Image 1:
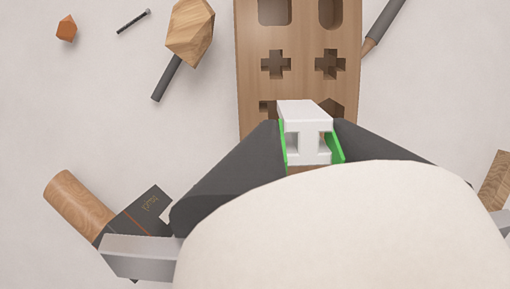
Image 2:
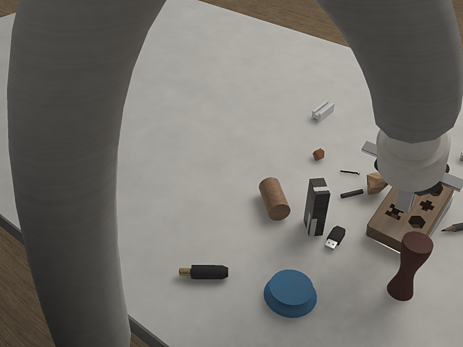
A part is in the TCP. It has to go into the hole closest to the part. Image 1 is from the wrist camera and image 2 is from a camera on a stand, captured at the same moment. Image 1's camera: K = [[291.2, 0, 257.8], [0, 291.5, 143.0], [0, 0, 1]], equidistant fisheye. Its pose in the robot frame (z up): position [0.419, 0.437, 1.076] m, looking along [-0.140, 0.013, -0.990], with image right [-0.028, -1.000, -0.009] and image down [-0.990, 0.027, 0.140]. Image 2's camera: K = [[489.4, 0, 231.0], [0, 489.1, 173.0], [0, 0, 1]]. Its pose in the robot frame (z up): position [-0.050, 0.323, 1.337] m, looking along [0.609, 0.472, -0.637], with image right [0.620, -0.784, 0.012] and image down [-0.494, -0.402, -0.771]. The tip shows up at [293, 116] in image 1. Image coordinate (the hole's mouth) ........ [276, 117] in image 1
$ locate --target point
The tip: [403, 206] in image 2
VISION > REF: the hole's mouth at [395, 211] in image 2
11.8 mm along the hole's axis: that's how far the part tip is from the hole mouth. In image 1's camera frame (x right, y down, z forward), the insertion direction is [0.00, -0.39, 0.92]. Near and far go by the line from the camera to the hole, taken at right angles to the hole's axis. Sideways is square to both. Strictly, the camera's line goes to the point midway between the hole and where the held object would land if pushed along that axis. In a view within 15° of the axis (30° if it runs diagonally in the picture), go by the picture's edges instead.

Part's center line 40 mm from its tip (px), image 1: [306, 139]
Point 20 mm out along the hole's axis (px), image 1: [279, 130]
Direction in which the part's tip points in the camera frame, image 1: [0.01, -0.29, 0.96]
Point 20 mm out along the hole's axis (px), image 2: [396, 202]
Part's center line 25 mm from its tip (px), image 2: [407, 192]
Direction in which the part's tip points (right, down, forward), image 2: [0.08, 0.69, 0.72]
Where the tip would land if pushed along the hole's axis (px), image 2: [402, 212]
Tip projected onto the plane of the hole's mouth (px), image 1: [291, 109]
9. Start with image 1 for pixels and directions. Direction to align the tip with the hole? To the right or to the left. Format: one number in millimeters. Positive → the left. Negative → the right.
8.3
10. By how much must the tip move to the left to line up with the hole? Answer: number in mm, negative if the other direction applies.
8.3
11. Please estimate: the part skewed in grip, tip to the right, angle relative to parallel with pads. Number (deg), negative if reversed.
0
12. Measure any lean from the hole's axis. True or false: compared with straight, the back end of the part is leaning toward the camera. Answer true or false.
true
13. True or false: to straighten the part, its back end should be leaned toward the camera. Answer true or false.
false
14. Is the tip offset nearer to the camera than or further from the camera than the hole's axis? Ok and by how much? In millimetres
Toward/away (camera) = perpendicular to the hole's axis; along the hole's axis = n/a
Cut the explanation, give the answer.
Nearer, 1.9 mm
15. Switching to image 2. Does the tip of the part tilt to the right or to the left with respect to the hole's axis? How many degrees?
Left, 2°
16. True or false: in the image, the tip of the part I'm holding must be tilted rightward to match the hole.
True
